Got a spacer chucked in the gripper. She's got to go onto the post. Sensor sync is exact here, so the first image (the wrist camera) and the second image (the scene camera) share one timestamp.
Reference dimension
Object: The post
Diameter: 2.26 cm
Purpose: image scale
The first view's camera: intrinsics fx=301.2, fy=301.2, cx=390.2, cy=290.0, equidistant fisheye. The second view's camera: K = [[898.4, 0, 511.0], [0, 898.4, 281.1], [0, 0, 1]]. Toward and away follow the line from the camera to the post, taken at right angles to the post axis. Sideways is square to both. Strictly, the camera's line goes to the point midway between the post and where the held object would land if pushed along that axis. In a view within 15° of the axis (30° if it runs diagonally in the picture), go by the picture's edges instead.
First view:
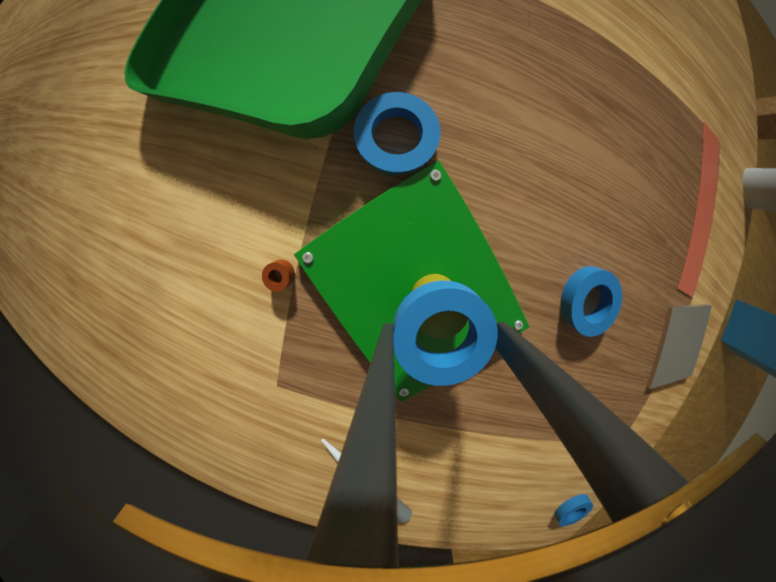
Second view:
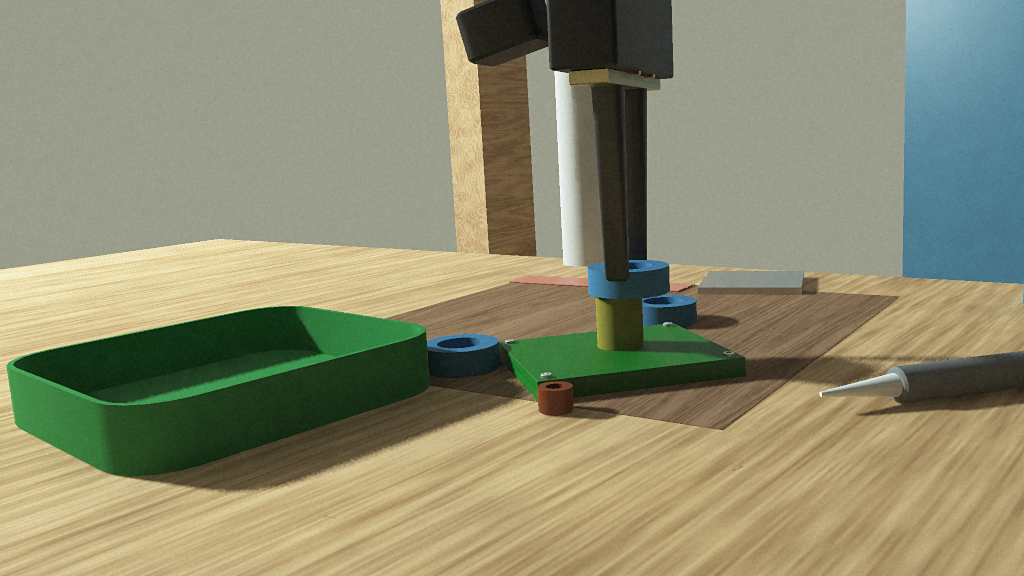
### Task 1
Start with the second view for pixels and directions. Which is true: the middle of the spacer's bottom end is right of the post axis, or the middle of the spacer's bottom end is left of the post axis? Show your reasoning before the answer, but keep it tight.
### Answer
Leading end at (629, 291), post at (618, 296)
Gap along the axis ≈ 2.3 mm
Pushed straight on, it lands at (629, 296)
Its miss has a component of 10.5 px right
Scale that way ≈ 2.07 px/mm
Offset = 10.5 / 2.07 = 5.1 mm
Answer: Right
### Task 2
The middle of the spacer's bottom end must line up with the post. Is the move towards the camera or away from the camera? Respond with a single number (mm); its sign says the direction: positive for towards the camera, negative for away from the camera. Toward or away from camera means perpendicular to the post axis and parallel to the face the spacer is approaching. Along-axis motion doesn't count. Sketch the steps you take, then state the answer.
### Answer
The second view: leading end at (629, 291), post at (618, 296)
The first view: leading end at (441, 327), post at (442, 313)
Let g be the gap along the axis, d the offset away from the second view's camera, and s the offset to the right in the second view
s ≈ 5.1 mm
In the second view it looks 1.9 mm out along the axis: 0.98 g + 0.18 d = 1.9
In the first view it looks -3.0 mm across the axis (right is positive): 0.96 d - 0.27 s = -3.0
Solving: g = 2.2 mm, d = -1.7 mm
Answer: -1.7
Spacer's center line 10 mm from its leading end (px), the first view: (445, 337)
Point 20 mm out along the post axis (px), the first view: (452, 332)
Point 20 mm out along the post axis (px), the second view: (617, 255)
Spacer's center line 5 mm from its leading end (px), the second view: (628, 281)
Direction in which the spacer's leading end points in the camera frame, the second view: [0.06, 0.99, 0.16]
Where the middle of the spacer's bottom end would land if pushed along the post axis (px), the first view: (440, 325)
